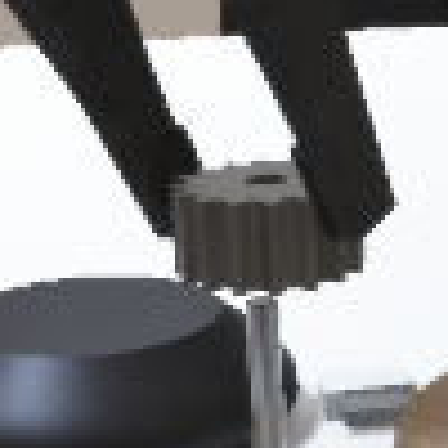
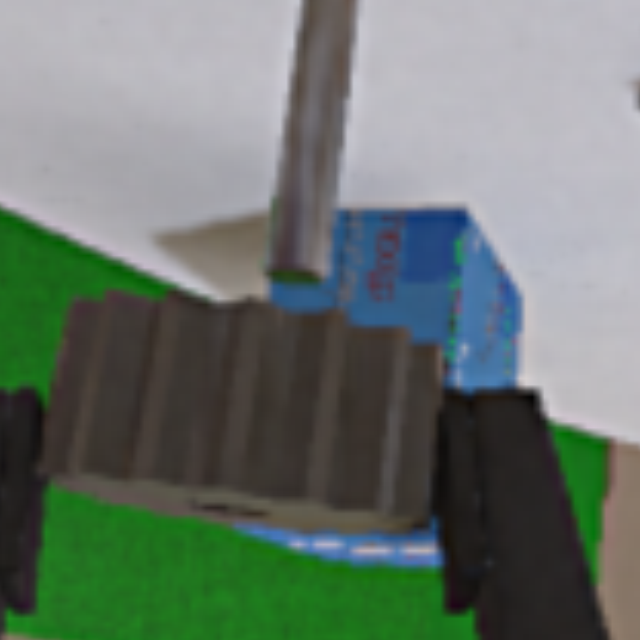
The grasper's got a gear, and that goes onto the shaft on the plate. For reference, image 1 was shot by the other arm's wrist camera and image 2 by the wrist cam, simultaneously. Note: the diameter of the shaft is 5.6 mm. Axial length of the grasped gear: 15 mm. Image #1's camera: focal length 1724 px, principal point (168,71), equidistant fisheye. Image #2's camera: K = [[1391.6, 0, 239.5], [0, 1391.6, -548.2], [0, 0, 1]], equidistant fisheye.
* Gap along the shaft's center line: 6.0 mm
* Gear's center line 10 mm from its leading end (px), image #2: (238,452)
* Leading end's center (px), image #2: (256,341)
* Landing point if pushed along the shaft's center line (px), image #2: (266,276)
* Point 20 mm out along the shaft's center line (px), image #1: (255,185)
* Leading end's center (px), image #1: (270,267)
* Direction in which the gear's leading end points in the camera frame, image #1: [0.06, 0.98, 0.16]

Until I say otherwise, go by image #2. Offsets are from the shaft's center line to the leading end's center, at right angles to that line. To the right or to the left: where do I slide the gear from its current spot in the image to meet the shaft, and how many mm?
To the right, 2.3 mm
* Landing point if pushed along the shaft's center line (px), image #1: (272,302)

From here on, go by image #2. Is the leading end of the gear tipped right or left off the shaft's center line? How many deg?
0 degrees
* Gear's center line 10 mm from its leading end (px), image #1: (267,209)
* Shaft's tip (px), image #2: (293,279)
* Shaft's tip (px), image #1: (262,299)
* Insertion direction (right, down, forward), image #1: [0.06, 0.98, 0.16]
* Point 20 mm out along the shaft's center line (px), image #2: (260,500)

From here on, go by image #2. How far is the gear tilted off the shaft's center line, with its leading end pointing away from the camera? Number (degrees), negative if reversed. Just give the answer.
0

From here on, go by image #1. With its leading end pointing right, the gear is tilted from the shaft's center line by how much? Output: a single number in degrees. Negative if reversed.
0

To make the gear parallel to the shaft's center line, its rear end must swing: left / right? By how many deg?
0 degrees

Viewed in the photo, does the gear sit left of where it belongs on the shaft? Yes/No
No
